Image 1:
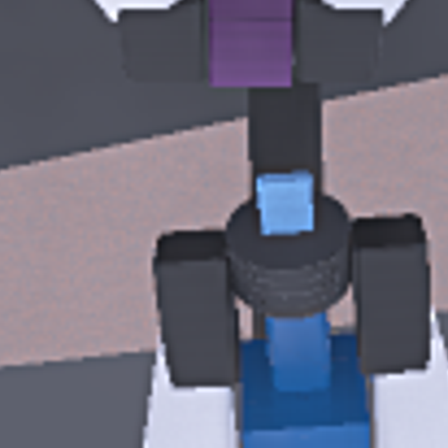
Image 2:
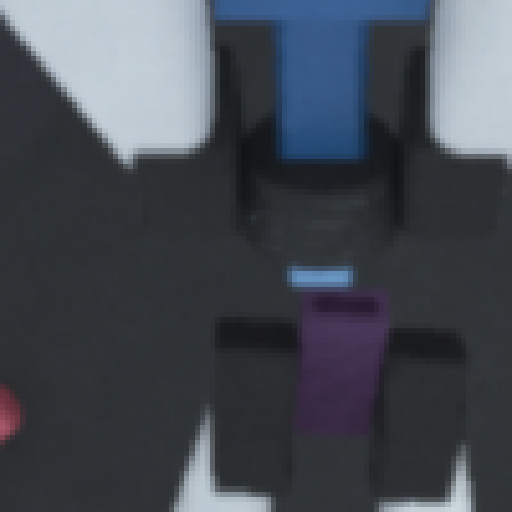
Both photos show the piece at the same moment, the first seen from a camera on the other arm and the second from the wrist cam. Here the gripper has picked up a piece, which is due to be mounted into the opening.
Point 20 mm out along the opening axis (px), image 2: (363, 190)
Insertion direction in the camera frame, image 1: [0.00, -0.81, -0.59]
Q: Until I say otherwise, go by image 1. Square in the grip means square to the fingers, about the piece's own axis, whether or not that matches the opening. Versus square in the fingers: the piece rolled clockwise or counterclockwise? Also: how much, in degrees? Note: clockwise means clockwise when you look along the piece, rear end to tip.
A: Hard to tell from this view: somewhere between 13.0° clockwise and 16.0° counterclockwise. A closer look or another angle would help.
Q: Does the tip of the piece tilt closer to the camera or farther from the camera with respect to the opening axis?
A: Closer
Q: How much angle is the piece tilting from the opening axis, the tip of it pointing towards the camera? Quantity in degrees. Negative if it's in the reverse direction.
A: 2.6
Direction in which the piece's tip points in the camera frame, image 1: [-0.09, -0.78, -0.63]
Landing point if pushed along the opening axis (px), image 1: (284, 106)
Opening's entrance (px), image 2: (346, 304)
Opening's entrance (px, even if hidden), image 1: (250, 75)
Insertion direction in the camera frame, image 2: [-0.07, 0.68, 0.73]
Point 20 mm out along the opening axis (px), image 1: (250, 190)
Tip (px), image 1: (283, 178)
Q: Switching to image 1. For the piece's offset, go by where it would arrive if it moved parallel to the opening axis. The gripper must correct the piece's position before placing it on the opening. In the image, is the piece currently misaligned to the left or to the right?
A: To the right
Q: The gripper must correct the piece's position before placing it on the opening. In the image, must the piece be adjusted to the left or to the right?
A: To the left
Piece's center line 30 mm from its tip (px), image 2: (321, 72)
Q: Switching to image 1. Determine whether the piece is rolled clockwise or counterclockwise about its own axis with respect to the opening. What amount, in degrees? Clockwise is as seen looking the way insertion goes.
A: Can't tell exactly from this view: probably between 9.0° clockwise and 20.0° counterclockwise. I'd look again from closer, or from another side.
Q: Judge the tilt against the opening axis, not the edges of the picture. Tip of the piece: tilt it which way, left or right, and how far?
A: 5.0° to the right
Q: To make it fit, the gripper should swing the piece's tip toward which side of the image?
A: Right
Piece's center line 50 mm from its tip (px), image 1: (305, 407)
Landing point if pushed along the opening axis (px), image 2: (311, 345)
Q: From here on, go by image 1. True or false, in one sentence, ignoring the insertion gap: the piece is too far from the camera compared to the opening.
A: False, it is not too far from the camera.
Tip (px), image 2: (320, 279)
